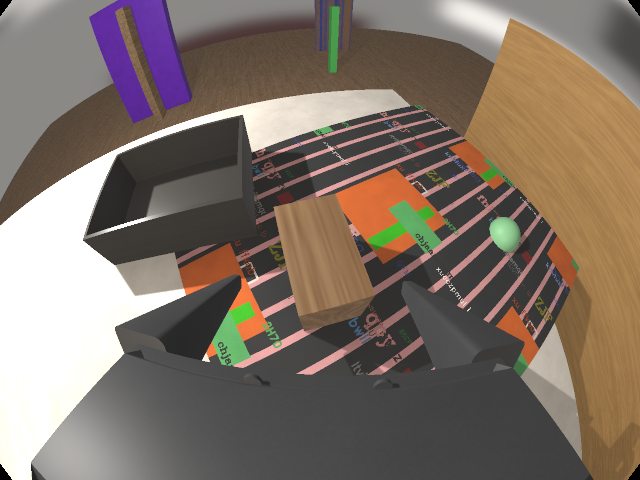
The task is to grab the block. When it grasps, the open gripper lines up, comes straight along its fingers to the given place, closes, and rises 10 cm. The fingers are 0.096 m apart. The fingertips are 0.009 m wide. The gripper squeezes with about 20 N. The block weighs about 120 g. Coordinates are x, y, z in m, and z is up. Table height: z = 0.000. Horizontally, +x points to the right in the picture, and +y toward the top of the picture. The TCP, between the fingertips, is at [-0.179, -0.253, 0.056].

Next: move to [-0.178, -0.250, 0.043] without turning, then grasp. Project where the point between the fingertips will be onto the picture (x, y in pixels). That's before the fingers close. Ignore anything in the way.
[323, 289]

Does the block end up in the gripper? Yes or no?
Yes
